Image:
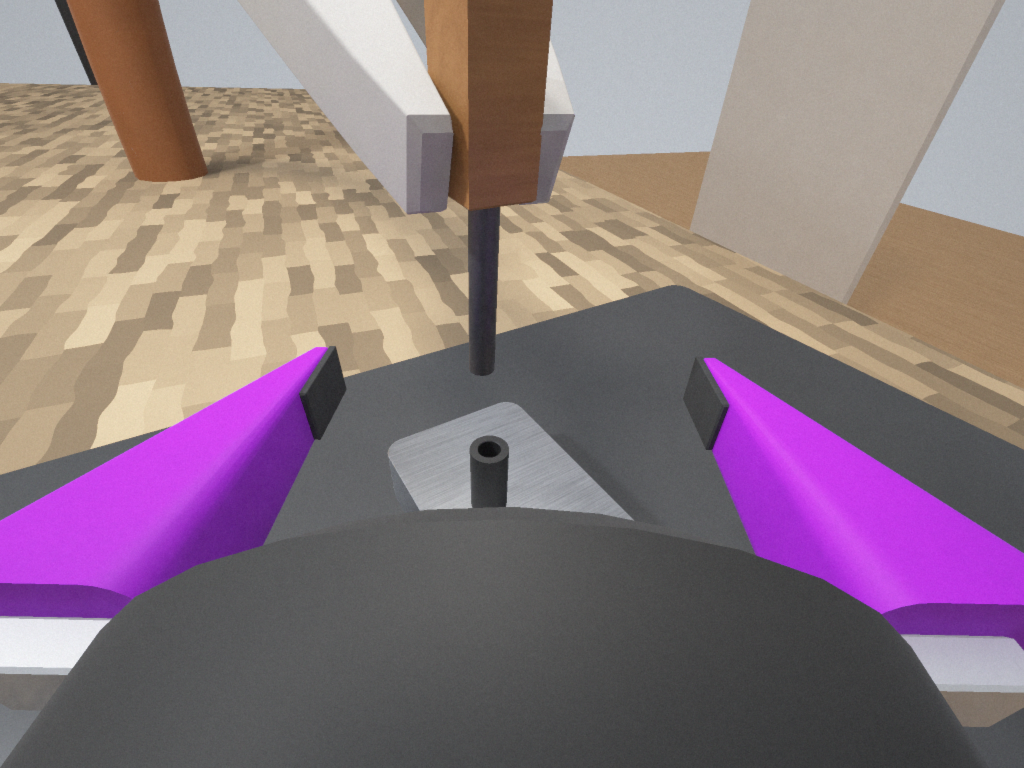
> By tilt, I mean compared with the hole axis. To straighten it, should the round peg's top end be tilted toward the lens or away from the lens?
Away from the lens, 3 degrees.
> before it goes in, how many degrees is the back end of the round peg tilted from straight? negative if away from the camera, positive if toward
+3°
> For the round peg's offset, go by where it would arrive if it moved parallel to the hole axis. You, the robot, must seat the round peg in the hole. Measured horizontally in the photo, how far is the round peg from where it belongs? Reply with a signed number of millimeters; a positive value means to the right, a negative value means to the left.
-2 mm
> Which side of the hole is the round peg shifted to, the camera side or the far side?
The camera side, 4 mm.
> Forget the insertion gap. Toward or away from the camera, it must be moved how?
Away from the camera
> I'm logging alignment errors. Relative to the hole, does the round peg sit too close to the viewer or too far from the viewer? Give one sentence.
It sits too close to the viewer.
